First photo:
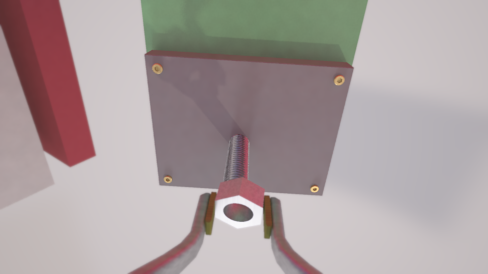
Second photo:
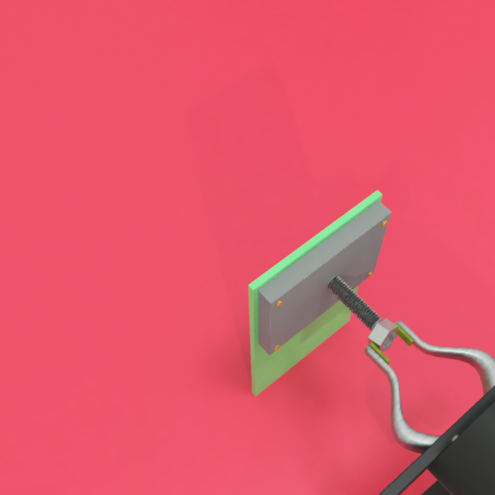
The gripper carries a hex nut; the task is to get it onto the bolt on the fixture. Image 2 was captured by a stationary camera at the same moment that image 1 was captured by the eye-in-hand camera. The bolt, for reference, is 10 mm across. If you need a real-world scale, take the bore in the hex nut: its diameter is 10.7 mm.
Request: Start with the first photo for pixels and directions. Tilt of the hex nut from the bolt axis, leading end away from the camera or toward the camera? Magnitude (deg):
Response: 11 deg toward

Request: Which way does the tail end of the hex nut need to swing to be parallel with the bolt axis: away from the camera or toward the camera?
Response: toward

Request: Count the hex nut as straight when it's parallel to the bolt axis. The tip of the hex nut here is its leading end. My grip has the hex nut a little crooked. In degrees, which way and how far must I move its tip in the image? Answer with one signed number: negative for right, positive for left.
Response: 6°

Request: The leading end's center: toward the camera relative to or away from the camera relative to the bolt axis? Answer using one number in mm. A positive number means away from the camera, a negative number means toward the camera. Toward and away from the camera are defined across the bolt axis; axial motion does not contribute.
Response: -0.9

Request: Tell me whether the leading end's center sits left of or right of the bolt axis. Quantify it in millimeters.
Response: 2.8 mm right

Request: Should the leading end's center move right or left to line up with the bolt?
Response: left

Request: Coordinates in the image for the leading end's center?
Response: (242, 193)

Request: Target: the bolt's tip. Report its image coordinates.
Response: (234, 190)

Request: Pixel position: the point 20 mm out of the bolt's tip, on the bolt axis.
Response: (230, 232)

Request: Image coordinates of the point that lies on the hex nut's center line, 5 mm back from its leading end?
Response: (239, 204)

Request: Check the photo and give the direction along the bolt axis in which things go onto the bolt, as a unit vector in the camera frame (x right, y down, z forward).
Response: [0.03, -0.47, 0.88]

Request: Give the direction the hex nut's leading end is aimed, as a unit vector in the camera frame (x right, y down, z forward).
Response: [0.15, -0.62, 0.77]

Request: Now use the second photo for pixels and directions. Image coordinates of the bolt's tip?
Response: (377, 325)

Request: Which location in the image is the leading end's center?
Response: (376, 332)

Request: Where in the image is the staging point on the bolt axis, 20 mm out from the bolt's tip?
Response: (403, 350)

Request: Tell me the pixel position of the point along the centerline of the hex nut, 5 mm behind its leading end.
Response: (383, 336)

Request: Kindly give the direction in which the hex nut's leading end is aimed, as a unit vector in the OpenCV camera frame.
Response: [-0.70, -0.48, 0.53]

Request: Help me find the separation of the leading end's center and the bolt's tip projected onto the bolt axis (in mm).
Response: 2.5

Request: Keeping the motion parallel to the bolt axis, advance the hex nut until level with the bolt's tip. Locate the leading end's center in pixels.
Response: (373, 328)

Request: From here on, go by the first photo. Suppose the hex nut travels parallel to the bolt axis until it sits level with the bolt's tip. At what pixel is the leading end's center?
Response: (242, 189)

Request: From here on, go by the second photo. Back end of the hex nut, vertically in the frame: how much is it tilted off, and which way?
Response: 10°, up
